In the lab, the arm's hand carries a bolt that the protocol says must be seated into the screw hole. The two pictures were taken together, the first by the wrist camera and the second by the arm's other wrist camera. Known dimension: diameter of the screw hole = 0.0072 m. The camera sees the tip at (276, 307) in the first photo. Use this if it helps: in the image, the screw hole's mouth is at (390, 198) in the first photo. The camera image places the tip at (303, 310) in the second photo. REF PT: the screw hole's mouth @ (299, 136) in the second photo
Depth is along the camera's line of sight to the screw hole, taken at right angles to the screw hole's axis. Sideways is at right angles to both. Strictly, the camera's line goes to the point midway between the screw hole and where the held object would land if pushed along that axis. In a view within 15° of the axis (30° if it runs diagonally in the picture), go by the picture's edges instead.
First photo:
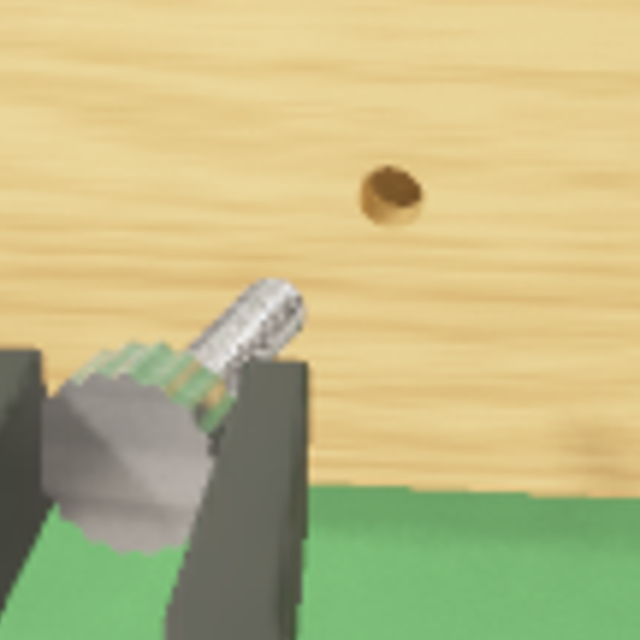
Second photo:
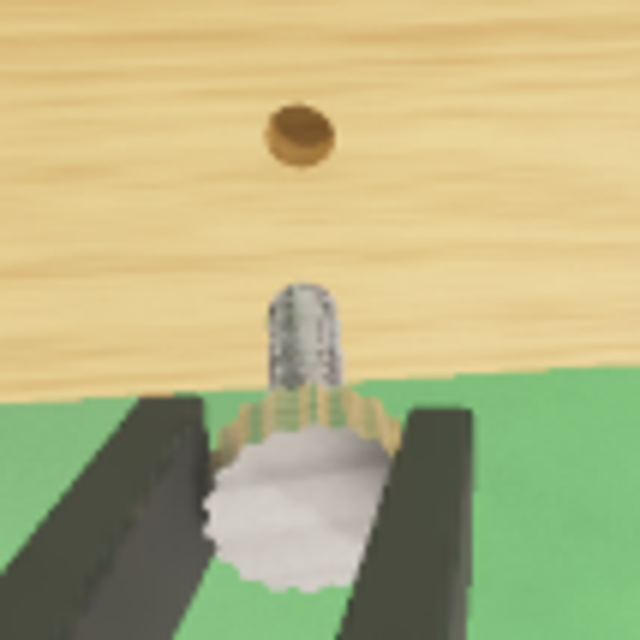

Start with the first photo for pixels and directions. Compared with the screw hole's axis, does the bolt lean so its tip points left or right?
right

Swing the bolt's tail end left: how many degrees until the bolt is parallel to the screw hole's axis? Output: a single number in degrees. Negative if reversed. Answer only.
-7

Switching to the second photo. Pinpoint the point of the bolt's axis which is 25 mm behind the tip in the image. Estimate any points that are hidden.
(310, 483)

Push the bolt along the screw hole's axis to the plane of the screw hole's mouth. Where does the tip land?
(338, 160)

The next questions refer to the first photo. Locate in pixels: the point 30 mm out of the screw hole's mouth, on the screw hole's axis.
(326, 323)

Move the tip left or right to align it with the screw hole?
right

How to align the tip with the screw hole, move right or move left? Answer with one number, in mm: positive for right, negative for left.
4.6

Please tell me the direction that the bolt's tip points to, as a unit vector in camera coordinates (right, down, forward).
[0.21, -0.27, 0.94]

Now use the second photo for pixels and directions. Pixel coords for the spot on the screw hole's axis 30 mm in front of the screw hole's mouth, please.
(260, 266)

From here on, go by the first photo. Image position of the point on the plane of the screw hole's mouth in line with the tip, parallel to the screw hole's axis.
(356, 171)

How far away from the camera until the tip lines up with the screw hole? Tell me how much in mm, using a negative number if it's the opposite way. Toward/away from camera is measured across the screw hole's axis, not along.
0.8

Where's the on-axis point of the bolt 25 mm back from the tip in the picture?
(144, 443)
